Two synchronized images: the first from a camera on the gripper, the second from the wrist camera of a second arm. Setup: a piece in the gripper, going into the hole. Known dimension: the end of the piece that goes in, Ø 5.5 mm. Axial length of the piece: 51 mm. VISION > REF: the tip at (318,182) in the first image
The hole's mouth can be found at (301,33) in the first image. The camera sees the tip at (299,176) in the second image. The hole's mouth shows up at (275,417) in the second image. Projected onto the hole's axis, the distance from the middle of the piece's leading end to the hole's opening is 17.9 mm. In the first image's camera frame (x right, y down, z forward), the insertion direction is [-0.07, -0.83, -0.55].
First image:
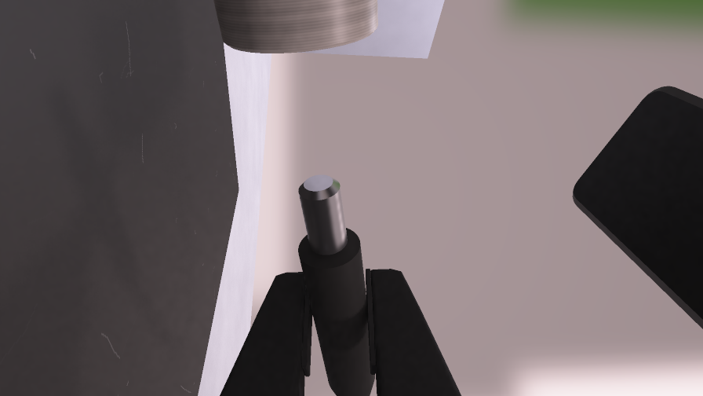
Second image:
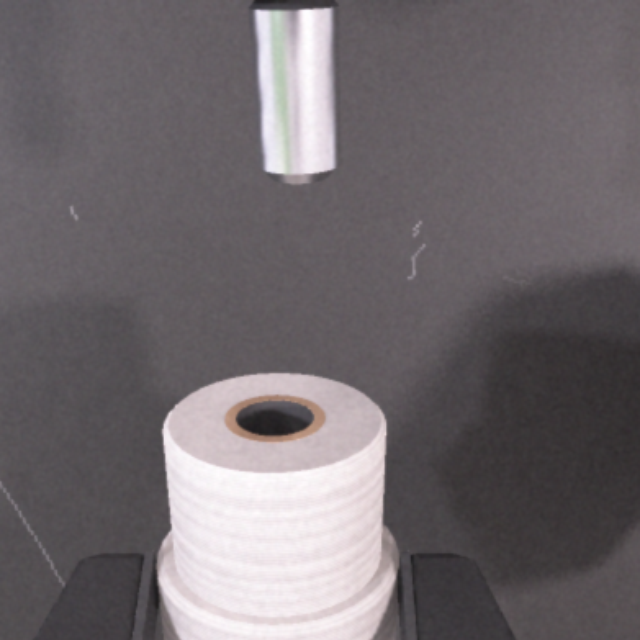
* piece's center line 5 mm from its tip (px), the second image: (297,96)
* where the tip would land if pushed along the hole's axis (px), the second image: (301,416)
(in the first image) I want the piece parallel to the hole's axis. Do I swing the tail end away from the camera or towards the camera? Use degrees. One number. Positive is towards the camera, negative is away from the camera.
+1
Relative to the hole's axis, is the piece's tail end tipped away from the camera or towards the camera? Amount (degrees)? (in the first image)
1° away
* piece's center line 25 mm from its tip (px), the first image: (340,309)
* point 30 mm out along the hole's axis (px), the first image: (327,244)
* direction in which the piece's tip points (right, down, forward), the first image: [-0.10, -0.81, -0.57]
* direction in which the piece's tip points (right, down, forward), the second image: [0.03, 0.87, 0.49]
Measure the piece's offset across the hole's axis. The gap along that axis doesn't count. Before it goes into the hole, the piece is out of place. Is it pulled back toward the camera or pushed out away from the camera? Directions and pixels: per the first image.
Pulled back
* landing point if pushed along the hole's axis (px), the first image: (300,38)
